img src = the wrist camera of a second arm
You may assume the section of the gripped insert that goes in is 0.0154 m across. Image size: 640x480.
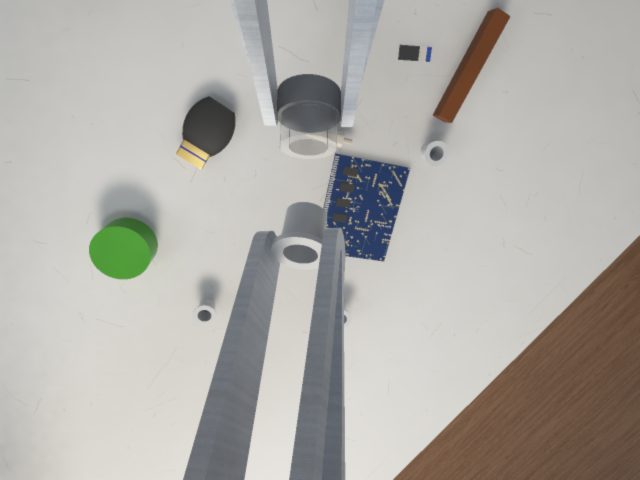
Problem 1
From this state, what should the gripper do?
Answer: Swing the gripped insert's tail end 6.2 degrees right and 23.4 degrees farther from the camera, pivoting on its leading end. Shift the gripped insert 5.4 mm farther from the camera. Then push it straight in.

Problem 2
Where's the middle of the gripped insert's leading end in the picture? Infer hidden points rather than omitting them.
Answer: (306, 215)

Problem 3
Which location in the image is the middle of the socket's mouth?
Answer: (308, 147)

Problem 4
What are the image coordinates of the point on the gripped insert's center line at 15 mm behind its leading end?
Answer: (301, 249)

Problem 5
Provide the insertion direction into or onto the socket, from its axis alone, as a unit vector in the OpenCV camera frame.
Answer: [0.01, -0.98, 0.19]

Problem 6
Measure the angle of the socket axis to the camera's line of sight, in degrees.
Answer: 65.8 degrees

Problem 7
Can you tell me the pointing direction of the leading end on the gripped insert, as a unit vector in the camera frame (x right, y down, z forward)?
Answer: [0.10, -0.82, 0.56]

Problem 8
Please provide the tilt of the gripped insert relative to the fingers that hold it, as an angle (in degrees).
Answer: 0.0 degrees

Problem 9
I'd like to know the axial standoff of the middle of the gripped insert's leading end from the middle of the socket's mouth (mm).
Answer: 29.1 mm

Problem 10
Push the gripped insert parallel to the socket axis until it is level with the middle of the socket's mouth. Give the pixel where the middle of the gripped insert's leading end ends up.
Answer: (307, 141)
